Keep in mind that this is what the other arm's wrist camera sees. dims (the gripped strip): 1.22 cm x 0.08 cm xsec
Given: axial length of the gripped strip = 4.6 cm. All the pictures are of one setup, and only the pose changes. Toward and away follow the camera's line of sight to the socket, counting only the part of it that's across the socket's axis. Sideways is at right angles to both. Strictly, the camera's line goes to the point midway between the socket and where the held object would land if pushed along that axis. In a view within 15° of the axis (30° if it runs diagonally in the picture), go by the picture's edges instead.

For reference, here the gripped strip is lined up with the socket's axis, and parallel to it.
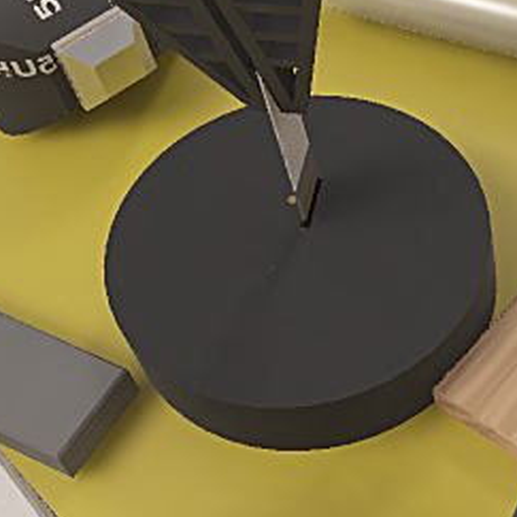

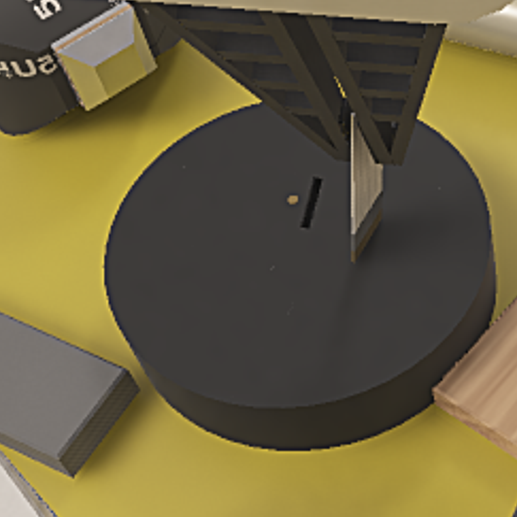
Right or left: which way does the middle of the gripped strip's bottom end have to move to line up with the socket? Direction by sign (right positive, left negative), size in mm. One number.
-9
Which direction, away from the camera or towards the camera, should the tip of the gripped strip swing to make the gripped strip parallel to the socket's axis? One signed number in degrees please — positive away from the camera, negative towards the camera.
-4
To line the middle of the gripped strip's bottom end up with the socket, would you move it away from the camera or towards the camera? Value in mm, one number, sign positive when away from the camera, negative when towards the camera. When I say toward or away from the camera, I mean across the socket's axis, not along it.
+13
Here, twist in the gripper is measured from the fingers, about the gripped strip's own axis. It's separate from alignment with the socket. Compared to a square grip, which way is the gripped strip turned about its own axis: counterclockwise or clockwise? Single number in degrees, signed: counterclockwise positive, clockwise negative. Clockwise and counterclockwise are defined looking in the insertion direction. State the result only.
-16
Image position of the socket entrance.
(312, 201)
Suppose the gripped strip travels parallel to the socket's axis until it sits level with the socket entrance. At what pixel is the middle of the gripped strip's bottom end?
(367, 241)
